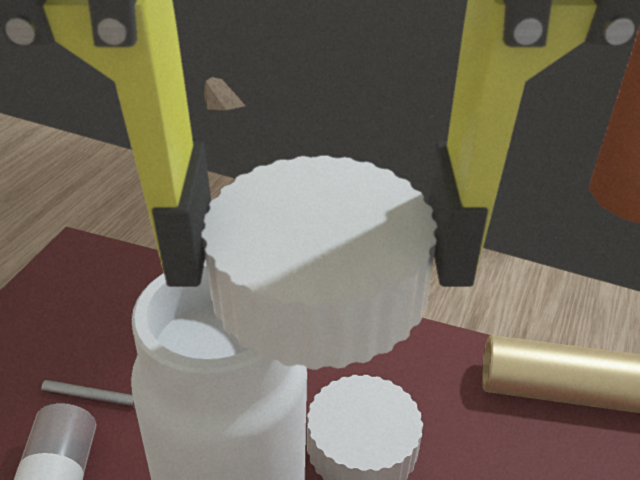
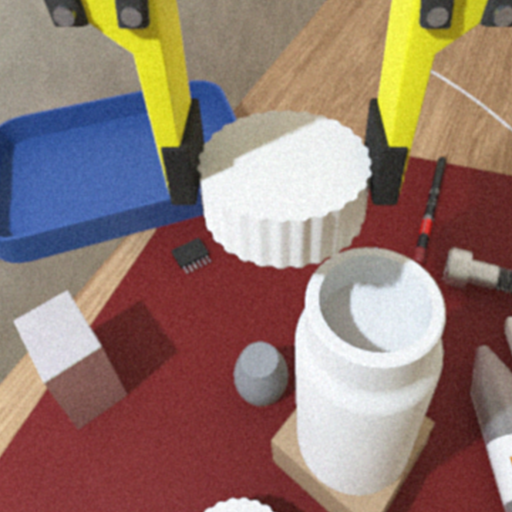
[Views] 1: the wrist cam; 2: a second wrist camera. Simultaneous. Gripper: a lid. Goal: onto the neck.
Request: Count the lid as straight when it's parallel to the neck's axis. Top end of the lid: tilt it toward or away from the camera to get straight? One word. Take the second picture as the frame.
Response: toward

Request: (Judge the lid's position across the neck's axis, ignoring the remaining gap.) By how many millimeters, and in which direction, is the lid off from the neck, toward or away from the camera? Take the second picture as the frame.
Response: 15.8 mm away from the camera

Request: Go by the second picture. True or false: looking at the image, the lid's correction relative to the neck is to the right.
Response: True
